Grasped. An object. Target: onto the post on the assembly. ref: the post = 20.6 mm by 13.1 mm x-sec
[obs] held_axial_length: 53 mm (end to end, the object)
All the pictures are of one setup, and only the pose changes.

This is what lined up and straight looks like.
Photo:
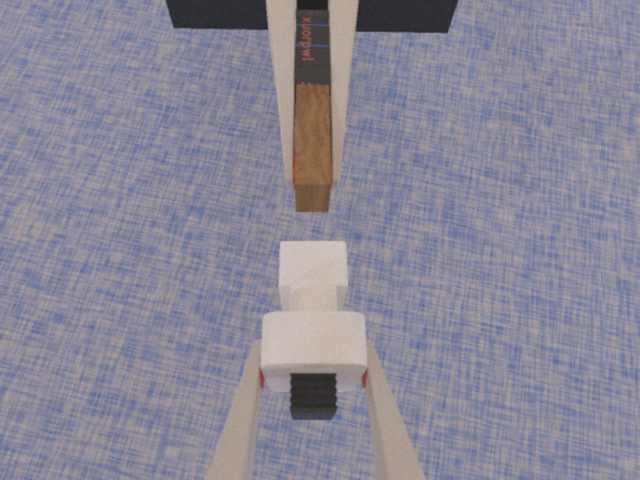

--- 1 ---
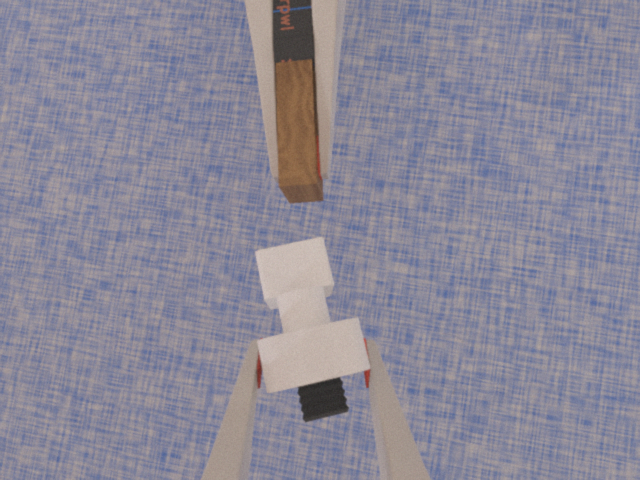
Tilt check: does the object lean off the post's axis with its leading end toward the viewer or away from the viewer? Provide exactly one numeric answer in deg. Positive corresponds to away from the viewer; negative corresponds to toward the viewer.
2
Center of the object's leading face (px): [290, 253]
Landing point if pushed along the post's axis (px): [288, 191]
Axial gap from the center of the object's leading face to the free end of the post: 22.5 mm

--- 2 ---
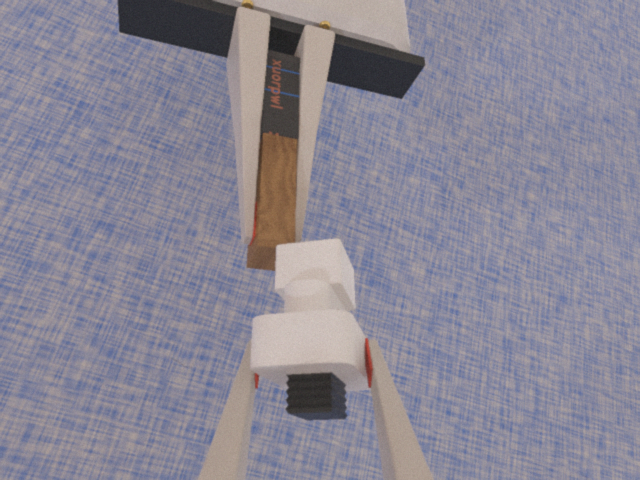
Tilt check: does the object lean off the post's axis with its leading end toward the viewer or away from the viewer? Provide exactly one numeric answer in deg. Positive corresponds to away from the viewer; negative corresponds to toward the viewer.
0
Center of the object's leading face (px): [317, 258]
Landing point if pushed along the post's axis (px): [317, 258]
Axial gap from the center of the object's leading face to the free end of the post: 0.1 mm

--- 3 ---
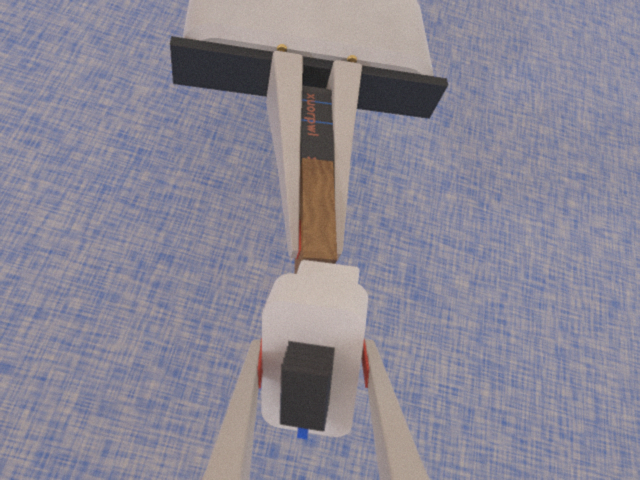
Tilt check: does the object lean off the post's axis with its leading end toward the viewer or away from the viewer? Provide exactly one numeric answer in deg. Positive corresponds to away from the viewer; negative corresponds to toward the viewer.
32
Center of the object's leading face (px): [327, 295]
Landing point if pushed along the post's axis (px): [326, 271]
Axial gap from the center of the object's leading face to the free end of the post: 10.5 mm
